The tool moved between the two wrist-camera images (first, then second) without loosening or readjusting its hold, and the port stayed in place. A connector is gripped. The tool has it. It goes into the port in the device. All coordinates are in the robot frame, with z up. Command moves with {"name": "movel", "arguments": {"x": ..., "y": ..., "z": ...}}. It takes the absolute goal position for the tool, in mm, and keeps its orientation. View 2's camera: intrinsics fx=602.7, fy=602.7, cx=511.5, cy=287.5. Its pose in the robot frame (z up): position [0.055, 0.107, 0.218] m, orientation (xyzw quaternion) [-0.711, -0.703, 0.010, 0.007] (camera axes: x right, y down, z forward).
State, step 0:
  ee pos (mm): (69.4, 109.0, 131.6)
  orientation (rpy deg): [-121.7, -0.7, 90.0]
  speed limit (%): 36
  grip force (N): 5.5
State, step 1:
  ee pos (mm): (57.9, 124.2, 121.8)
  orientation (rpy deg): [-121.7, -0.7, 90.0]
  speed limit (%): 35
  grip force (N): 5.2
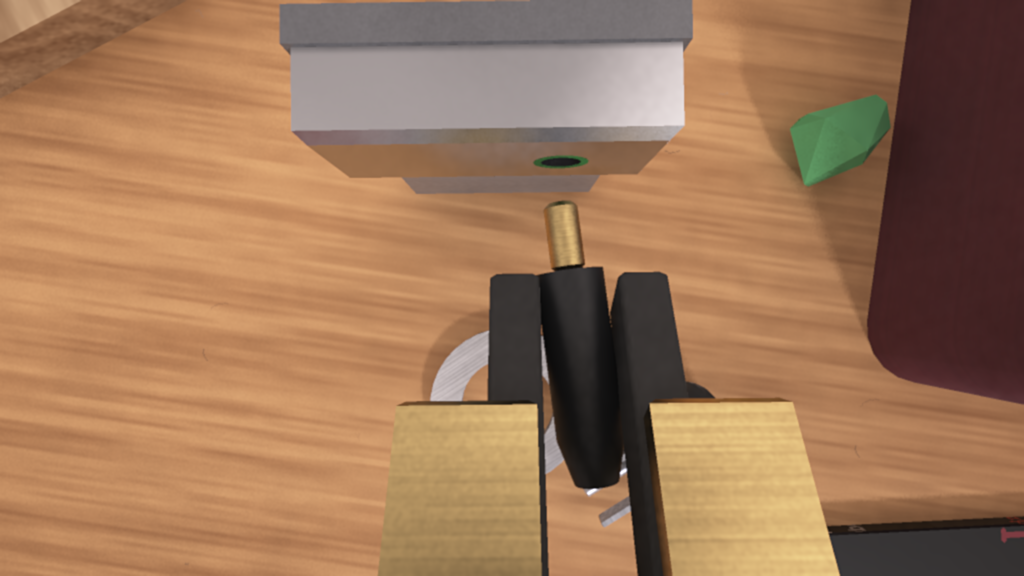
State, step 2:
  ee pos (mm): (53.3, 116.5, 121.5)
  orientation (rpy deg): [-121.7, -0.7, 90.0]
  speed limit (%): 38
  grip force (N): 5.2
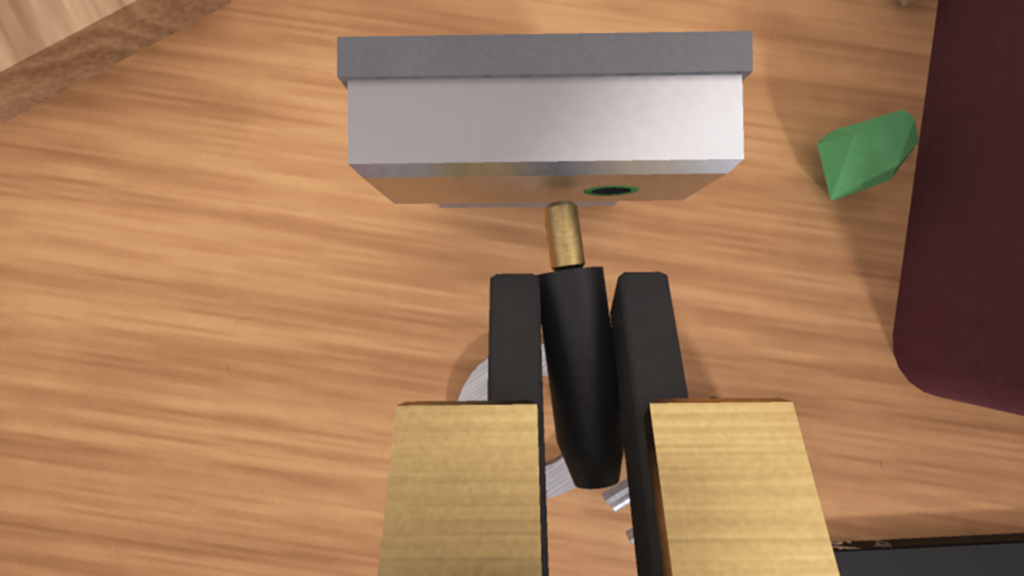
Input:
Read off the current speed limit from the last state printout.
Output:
38%

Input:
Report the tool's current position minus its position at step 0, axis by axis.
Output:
(-16.1, 7.5, -10.1)

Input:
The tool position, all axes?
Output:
(53.3, 116.5, 121.5)

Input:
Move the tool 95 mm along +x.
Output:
{"name": "movel", "arguments": {"x": 148.3, "y": 116.5, "z": 121.5}}
